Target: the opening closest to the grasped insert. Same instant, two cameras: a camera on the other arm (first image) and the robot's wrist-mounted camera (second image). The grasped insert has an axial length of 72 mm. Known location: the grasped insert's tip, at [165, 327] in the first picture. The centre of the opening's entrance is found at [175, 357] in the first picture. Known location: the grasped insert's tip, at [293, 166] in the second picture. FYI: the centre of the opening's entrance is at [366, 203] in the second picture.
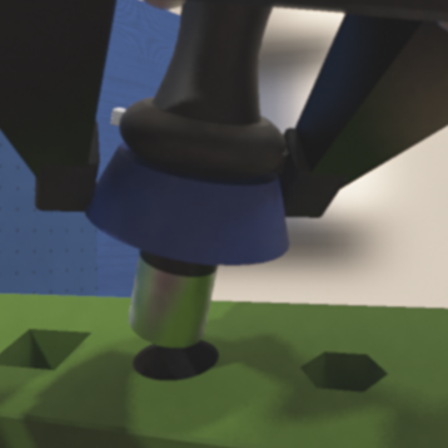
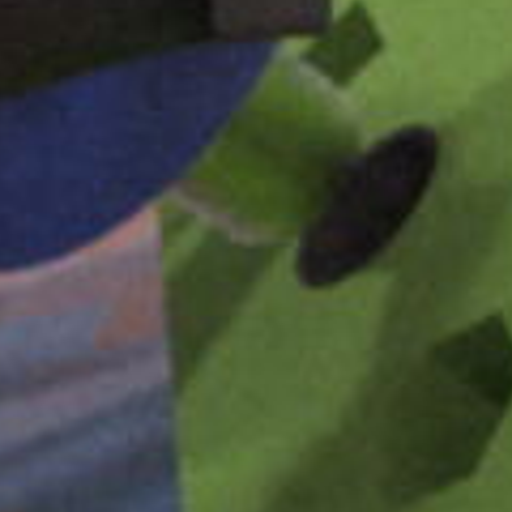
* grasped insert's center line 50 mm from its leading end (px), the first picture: [211, 83]
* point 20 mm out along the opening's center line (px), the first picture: [163, 266]
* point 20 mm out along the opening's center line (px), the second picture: [206, 71]
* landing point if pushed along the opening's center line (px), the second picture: [352, 214]
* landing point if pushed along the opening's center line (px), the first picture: [170, 361]
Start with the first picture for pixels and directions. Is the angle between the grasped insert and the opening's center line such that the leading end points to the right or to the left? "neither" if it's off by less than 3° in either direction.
left
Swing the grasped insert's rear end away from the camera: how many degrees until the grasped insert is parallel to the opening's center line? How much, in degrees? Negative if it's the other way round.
+6
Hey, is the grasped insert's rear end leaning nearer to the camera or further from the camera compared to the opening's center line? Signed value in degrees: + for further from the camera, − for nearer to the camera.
-6
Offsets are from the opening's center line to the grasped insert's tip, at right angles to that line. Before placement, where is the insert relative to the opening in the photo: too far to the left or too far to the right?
It's too far to the left.
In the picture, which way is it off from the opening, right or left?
left
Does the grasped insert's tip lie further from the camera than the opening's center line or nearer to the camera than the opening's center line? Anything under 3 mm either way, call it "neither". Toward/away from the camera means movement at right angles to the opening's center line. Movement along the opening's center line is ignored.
neither
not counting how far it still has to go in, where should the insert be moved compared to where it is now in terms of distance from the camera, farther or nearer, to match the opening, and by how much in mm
farther, 1.4 mm
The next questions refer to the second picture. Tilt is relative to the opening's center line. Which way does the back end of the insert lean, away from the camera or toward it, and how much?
Toward the camera, 17 degrees.
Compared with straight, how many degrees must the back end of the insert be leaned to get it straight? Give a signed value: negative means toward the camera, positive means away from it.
+17°
